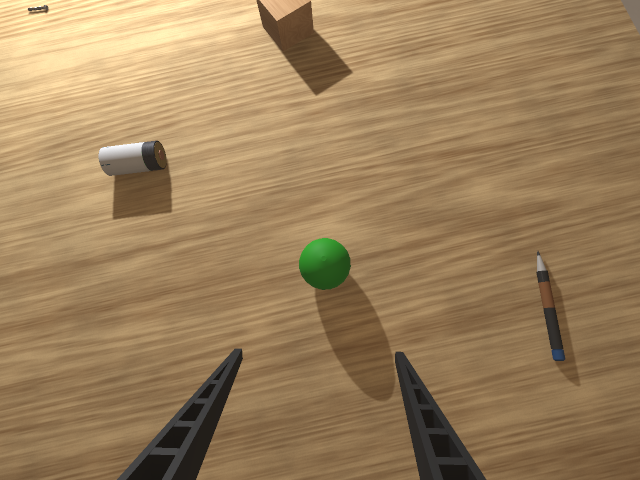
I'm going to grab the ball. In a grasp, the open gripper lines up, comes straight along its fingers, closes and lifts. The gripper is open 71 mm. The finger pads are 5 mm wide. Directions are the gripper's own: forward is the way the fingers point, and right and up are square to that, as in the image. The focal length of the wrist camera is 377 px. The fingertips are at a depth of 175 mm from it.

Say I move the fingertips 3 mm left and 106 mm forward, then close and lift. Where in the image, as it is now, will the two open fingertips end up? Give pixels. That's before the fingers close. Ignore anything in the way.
(274, 274) and (370, 275)

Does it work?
No.

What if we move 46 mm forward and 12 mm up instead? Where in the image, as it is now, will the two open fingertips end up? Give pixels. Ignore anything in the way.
(261, 291) and (384, 292)

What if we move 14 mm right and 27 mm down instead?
(275, 403) and (423, 407)

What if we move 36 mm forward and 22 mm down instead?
(260, 352) and (384, 355)

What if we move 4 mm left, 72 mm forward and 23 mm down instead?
(265, 324) and (372, 326)

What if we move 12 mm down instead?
(244, 375) and (394, 379)

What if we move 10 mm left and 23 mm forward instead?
(234, 329) and (369, 331)

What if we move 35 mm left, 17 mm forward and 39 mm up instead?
(175, 262) and (319, 263)

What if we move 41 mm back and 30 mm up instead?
(207, 341) and (416, 345)
